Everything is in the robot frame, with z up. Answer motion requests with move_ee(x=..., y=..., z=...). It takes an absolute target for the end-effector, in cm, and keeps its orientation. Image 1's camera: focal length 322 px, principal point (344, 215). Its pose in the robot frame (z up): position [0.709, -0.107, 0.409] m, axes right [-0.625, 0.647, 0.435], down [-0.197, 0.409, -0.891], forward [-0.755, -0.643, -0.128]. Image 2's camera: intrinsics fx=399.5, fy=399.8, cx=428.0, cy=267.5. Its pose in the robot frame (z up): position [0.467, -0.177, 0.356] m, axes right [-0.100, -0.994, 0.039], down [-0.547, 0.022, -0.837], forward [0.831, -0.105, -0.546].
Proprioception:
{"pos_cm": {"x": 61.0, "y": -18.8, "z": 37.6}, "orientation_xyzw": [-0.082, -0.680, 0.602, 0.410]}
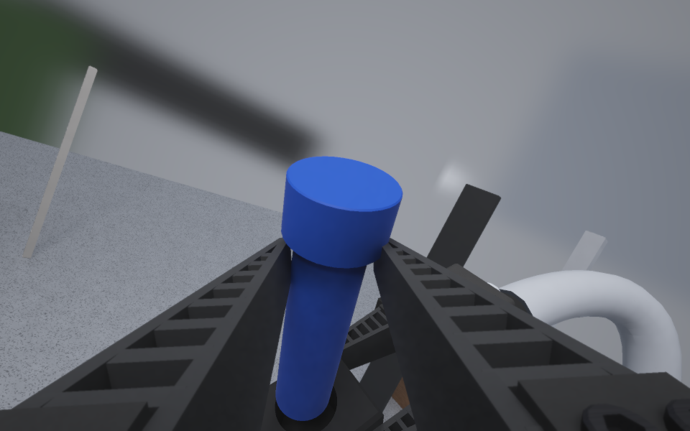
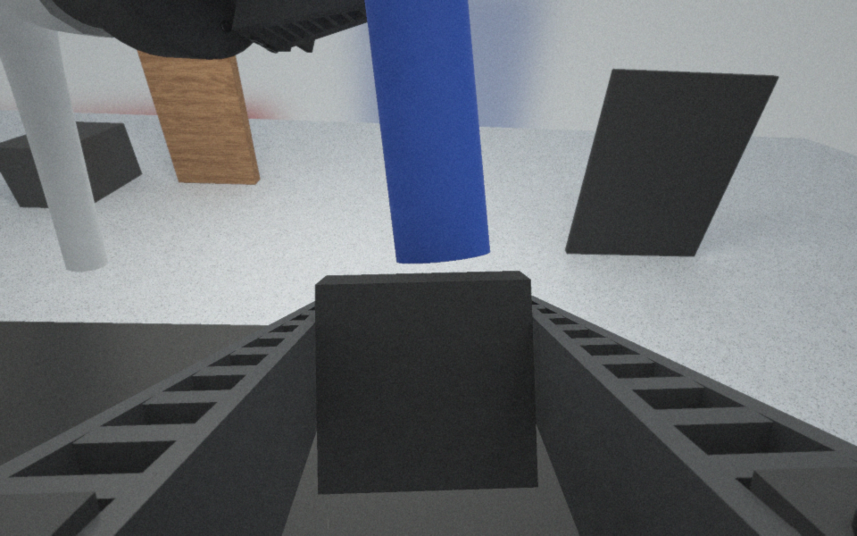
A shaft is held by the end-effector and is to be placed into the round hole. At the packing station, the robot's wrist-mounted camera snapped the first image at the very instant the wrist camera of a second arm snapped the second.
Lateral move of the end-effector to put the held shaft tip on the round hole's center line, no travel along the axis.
move_ee(x=61.0, y=-18.5, z=37.6)
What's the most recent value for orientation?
[-0.082, -0.680, 0.602, 0.410]
